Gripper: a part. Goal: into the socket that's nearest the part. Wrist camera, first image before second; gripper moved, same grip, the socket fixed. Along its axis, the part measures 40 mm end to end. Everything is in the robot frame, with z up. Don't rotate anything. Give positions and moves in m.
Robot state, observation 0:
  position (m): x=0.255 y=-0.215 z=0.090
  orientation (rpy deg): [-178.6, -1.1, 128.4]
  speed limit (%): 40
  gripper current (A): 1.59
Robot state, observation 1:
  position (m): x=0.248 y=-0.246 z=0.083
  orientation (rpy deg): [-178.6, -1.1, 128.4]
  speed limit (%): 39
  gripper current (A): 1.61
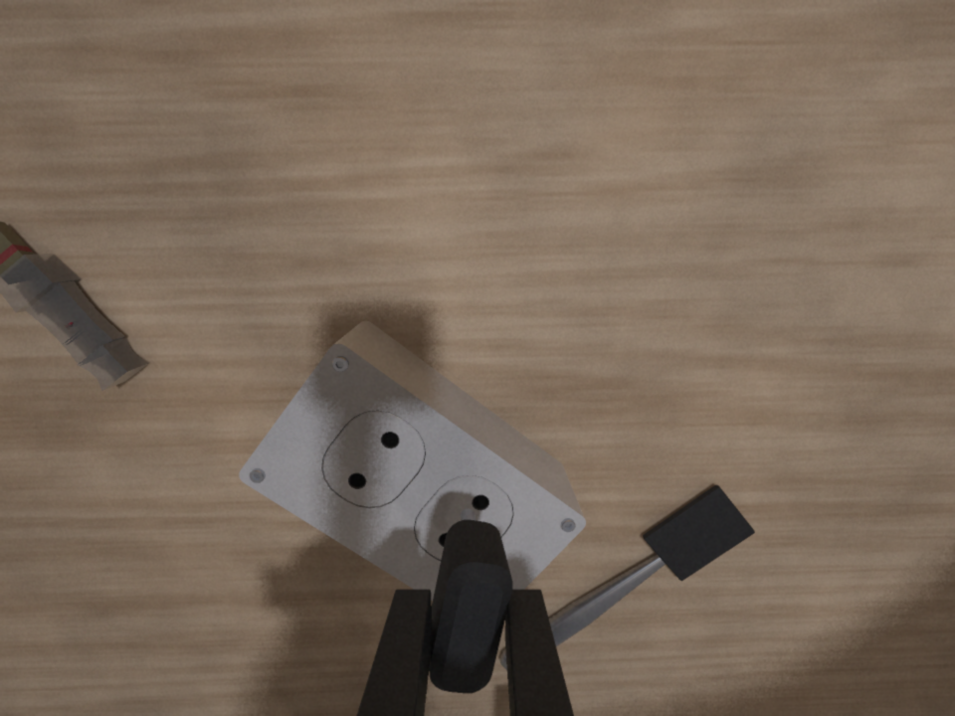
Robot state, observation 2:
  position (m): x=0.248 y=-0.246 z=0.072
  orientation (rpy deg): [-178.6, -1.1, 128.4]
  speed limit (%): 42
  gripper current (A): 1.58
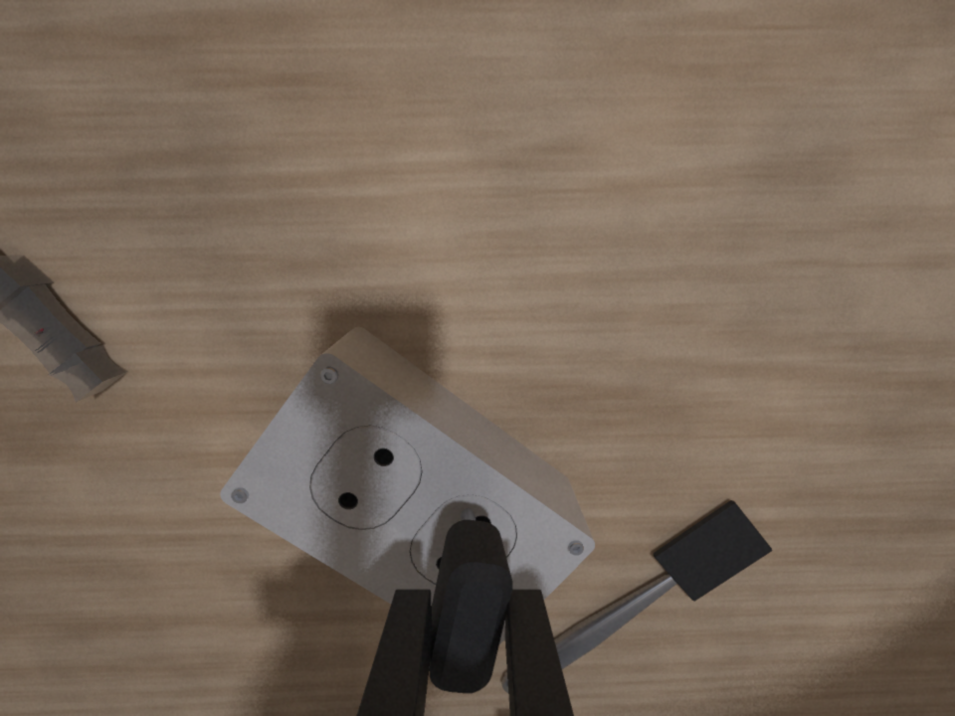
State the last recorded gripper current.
1.58 A
